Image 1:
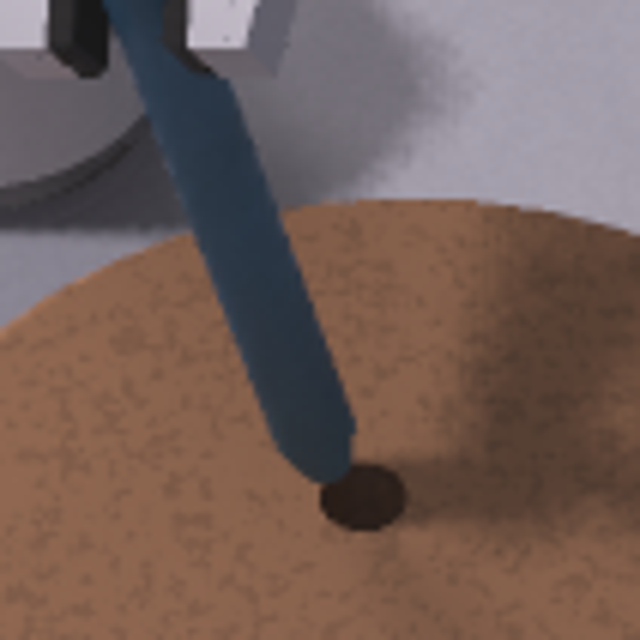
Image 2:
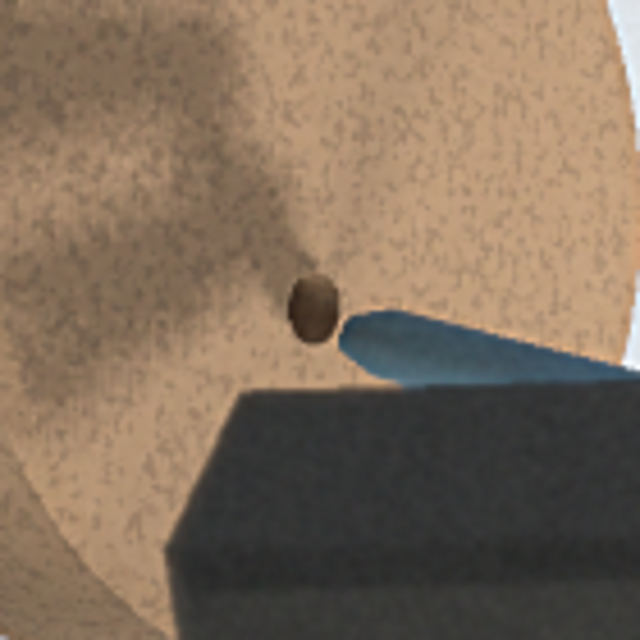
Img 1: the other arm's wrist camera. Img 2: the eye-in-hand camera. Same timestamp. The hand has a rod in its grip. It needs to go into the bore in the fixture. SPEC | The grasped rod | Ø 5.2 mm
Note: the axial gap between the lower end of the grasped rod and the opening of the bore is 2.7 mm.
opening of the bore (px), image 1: (363, 497)
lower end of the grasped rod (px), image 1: (327, 464)
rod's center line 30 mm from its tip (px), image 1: (196, 119)
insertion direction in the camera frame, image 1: [-0.03, 0.54, 0.84]
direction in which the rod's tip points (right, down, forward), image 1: [0.21, 0.58, 0.79]
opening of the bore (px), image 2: (315, 308)
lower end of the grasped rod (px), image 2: (352, 334)
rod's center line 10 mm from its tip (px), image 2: (462, 363)
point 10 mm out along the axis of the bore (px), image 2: (418, 304)
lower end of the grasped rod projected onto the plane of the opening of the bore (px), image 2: (324, 335)
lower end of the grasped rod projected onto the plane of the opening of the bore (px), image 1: (327, 491)
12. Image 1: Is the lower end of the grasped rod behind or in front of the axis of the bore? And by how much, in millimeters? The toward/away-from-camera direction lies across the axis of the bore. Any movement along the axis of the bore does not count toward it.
behind, 0.4 mm
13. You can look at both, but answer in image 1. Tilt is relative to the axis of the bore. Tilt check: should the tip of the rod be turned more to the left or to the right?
left
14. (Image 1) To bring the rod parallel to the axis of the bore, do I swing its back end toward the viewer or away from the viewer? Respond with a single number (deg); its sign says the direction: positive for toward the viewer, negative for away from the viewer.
+4
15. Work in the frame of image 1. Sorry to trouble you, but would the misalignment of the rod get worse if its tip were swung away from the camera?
No
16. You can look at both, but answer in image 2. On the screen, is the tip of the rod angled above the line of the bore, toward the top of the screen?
Yes
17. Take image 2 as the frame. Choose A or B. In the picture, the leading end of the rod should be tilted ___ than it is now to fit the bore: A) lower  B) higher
A
